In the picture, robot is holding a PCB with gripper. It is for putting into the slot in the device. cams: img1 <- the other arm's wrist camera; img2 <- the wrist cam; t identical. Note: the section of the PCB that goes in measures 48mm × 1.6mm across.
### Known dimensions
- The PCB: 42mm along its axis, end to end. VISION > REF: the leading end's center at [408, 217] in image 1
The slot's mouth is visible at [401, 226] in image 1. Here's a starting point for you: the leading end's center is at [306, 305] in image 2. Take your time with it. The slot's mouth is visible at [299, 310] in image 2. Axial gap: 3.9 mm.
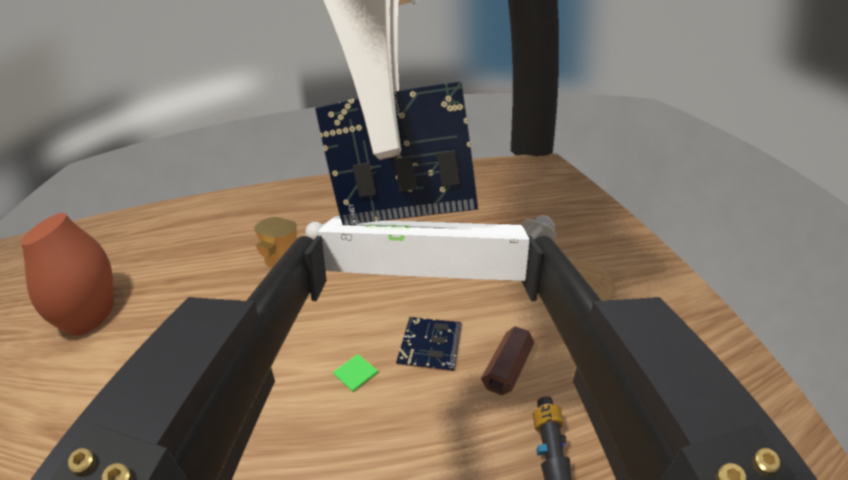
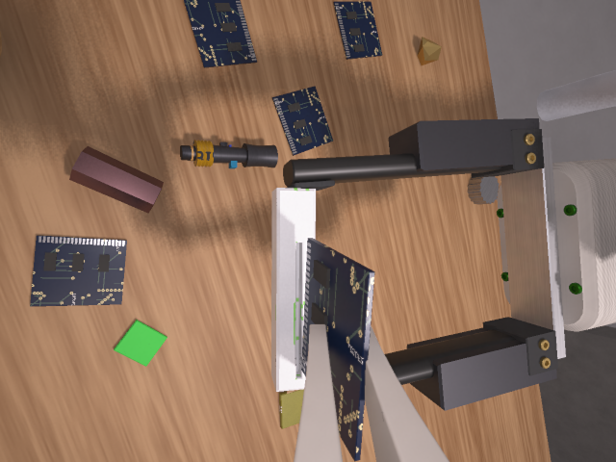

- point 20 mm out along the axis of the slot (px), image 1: [401, 169]
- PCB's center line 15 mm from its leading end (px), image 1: [400, 175]
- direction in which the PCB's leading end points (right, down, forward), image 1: [0.16, 0.91, 0.39]
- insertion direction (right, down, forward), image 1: [-0.01, 0.95, 0.30]
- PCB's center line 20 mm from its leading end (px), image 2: [328, 330]
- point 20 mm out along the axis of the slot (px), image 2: [312, 326]
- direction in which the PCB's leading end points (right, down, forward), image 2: [-0.33, -0.17, 0.93]
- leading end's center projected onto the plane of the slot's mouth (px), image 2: [304, 303]
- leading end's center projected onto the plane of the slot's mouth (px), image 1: [408, 228]

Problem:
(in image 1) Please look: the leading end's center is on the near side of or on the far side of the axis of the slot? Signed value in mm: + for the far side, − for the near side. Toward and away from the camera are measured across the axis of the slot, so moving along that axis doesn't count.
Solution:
-2.1

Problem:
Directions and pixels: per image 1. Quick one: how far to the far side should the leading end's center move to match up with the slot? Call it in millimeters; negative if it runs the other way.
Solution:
2.1

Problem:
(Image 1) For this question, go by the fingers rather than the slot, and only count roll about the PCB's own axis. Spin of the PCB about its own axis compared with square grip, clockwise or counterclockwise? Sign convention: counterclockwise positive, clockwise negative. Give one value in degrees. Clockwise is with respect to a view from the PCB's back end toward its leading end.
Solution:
-2.7

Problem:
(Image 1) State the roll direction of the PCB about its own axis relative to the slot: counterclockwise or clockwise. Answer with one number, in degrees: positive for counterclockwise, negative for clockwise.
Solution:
0.2

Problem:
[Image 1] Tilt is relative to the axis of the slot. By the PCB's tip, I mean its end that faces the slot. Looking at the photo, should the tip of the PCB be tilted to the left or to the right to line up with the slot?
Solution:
To the left.

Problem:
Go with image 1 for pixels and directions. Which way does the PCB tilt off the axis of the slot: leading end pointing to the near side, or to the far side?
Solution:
far side

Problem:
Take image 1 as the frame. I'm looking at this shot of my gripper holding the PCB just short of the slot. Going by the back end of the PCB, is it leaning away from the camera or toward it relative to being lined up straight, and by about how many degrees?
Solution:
Toward the camera, 5.4°

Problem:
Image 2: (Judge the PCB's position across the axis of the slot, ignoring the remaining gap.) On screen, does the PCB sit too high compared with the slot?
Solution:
Yes

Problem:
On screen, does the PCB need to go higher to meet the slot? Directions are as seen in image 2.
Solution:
No
